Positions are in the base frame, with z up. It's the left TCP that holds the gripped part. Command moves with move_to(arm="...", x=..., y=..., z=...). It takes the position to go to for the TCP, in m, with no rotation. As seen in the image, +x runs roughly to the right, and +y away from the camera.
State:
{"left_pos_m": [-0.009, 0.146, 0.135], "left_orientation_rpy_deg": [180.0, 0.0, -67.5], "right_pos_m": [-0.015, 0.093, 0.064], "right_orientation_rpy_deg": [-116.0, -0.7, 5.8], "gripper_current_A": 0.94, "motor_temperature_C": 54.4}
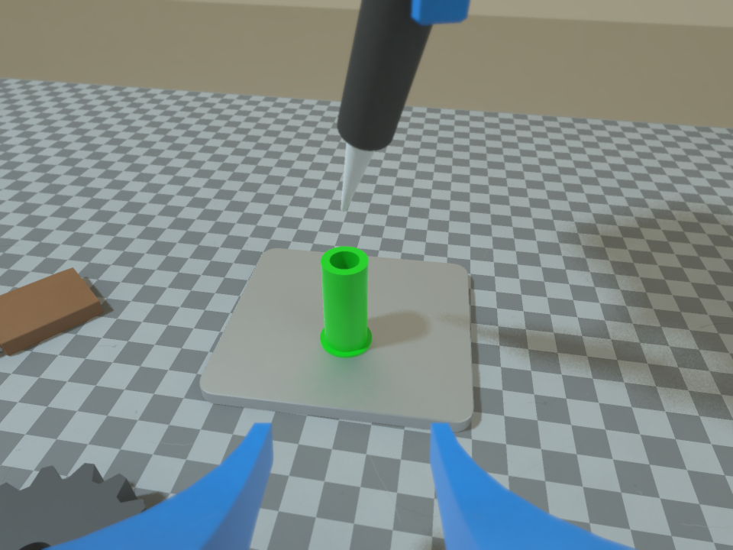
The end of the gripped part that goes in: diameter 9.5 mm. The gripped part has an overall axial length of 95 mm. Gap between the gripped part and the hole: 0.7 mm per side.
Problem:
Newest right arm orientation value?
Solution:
[-116.0, -0.7, 5.8]
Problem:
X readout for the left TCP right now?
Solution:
-0.009
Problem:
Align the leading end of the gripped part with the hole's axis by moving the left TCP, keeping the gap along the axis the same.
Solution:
move_to(arm="left", x=-0.009, y=0.145, z=0.135)
